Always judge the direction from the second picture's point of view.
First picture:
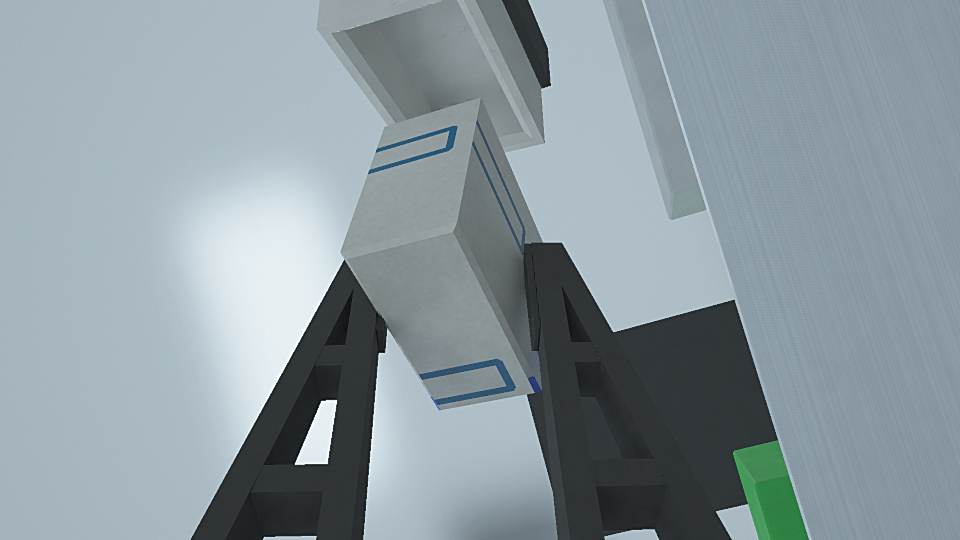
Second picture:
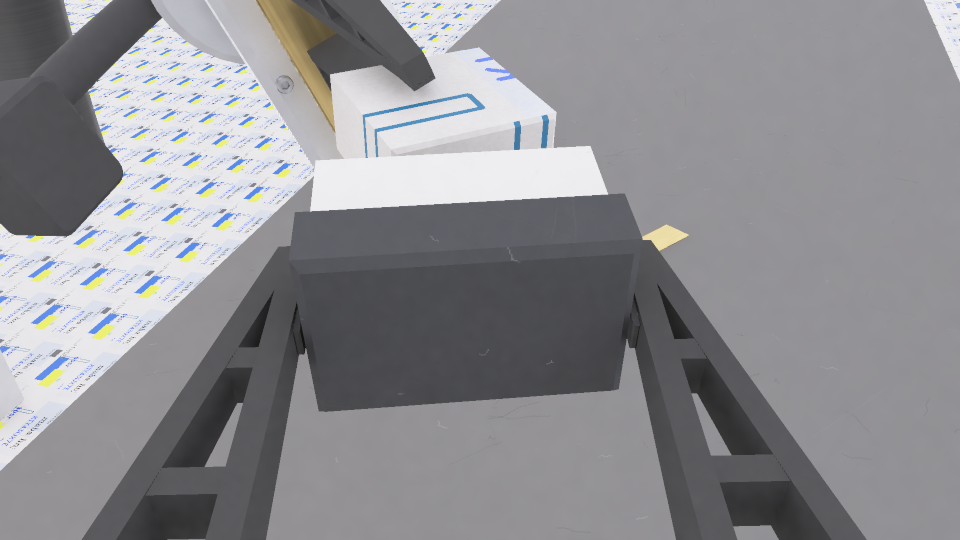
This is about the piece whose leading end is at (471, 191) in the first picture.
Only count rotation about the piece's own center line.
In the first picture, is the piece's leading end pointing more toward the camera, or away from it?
Away

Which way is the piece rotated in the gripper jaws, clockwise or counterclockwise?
Clockwise

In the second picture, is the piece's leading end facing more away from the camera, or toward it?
Toward
